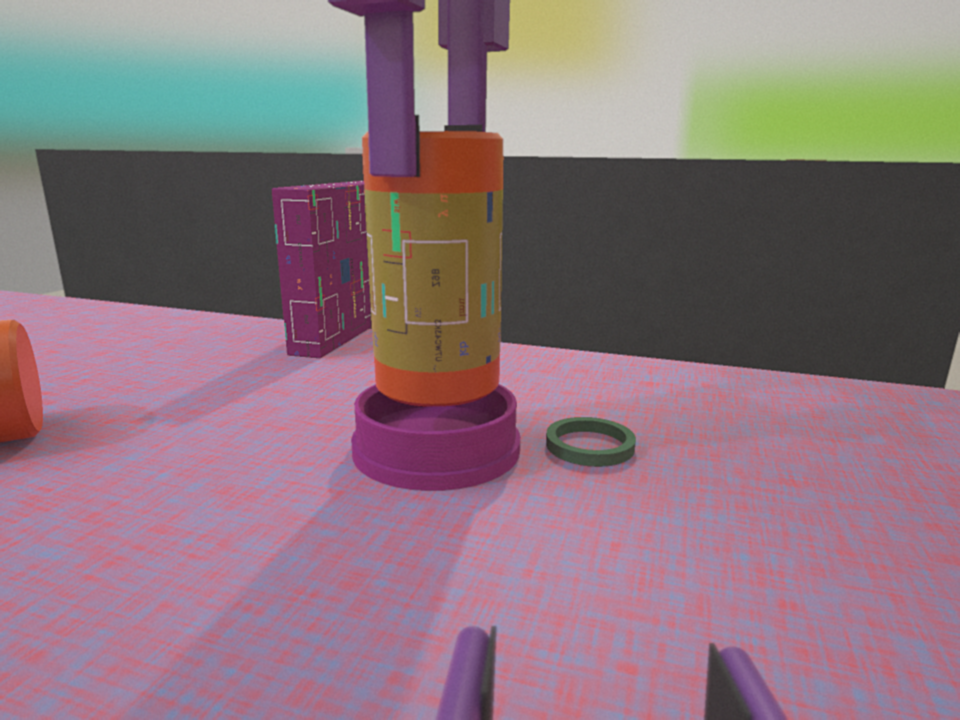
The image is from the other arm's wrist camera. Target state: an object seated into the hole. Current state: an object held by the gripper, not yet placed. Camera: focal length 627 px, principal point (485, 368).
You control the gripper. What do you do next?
It's lined up and straight, so slide it straight in.
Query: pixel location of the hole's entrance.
(436, 399)
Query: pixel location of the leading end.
(437, 384)
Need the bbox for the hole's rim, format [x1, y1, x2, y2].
[363, 375, 507, 428]
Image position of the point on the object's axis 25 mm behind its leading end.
(436, 323)
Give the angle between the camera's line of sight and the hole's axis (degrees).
68
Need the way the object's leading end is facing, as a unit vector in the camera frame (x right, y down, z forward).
[-0.01, 0.94, 0.34]
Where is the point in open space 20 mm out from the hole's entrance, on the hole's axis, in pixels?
(435, 351)
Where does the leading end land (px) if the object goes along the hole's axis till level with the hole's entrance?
(438, 398)
